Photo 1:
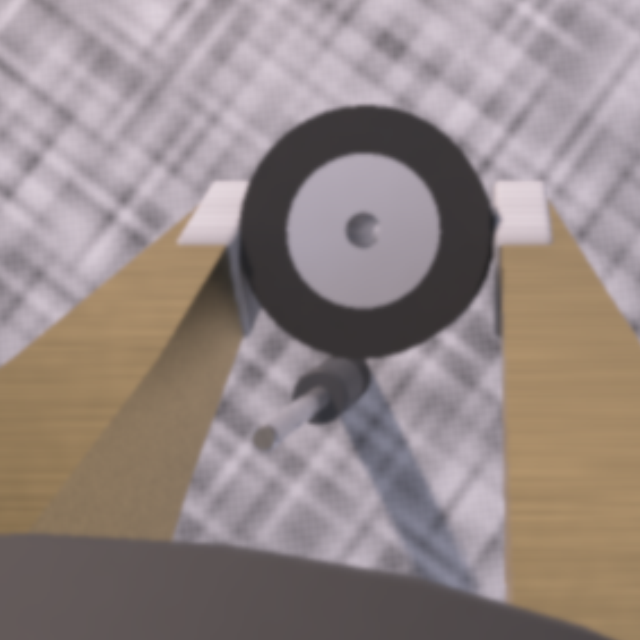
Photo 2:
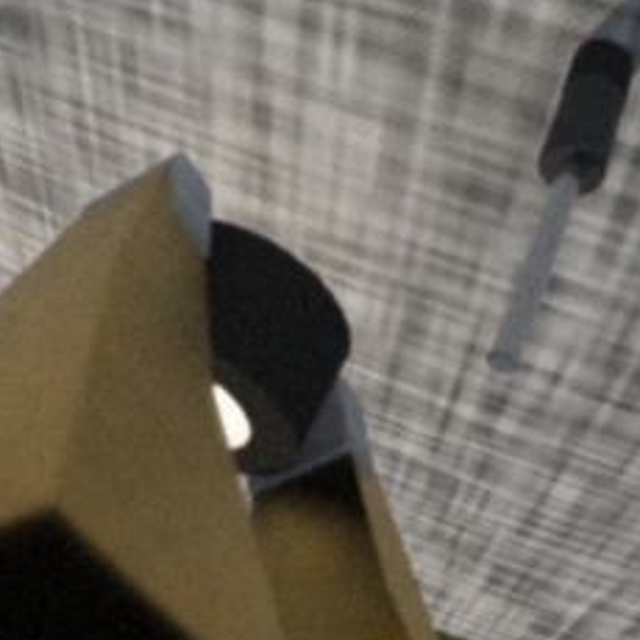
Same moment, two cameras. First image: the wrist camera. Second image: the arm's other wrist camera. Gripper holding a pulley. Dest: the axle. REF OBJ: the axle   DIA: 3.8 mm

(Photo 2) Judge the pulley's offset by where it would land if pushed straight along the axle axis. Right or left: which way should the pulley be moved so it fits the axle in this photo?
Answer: right

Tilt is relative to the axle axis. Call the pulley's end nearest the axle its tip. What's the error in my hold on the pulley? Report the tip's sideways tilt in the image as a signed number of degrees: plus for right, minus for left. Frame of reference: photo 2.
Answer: -2°

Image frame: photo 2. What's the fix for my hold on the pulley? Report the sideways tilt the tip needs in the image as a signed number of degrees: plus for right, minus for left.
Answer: 2°

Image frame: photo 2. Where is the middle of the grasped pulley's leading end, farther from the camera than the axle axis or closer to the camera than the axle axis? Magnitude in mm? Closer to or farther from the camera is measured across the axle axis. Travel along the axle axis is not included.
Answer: farther, 8.8 mm

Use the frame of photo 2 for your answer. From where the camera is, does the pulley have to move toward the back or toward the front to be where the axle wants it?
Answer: front

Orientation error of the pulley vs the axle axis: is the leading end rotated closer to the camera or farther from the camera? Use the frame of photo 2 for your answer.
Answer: closer

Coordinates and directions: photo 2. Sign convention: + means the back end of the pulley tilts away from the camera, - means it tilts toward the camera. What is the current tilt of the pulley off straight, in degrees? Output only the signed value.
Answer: +2
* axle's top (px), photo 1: (263, 438)
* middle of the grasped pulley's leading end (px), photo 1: (387, 235)
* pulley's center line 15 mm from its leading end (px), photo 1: (365, 230)
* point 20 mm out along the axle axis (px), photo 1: (216, 474)
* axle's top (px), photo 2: (501, 365)
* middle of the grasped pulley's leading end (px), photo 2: (241, 299)
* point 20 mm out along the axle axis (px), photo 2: (442, 505)
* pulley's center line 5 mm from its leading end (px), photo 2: (223, 329)
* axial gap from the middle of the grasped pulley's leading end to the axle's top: 2.8 mm
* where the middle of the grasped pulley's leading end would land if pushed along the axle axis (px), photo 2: (252, 284)
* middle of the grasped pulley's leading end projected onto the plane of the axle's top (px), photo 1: (389, 236)

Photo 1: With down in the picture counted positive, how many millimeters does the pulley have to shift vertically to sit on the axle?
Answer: 28.1 mm

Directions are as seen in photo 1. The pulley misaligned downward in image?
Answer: No
